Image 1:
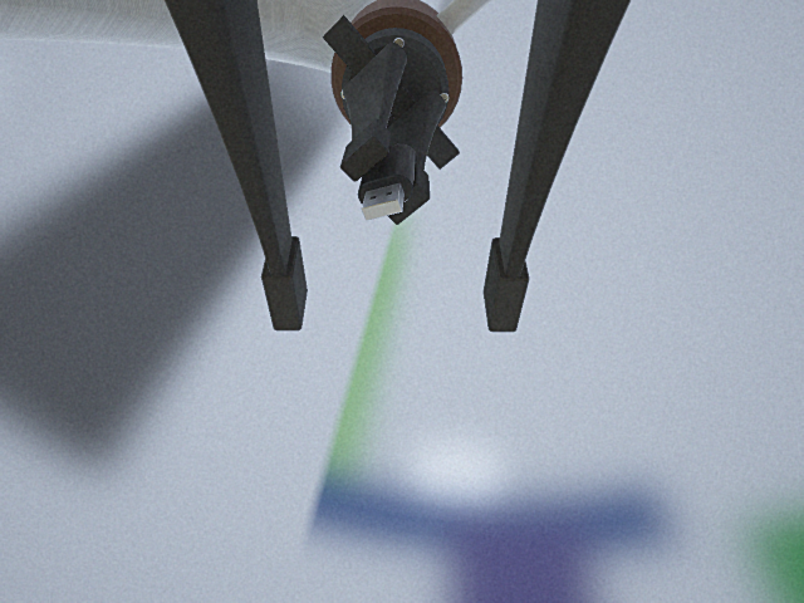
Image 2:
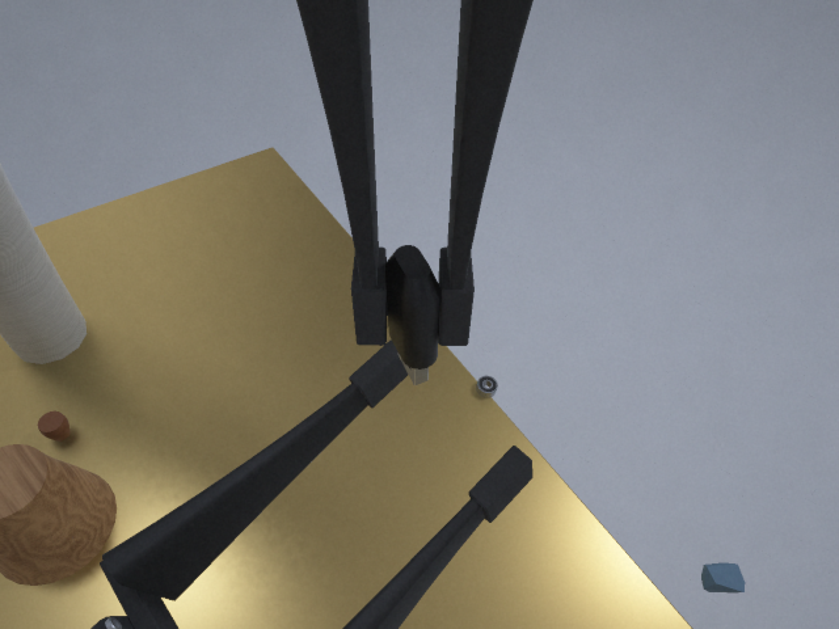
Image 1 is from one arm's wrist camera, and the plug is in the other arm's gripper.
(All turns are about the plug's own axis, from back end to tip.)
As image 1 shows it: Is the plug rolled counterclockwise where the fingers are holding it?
no
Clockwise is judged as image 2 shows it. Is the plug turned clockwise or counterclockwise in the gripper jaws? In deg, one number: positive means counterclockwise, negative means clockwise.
25
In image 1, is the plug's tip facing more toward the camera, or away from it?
toward
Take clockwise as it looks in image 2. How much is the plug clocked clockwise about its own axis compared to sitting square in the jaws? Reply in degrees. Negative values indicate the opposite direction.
-25
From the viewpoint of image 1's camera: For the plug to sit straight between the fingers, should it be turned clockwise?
no
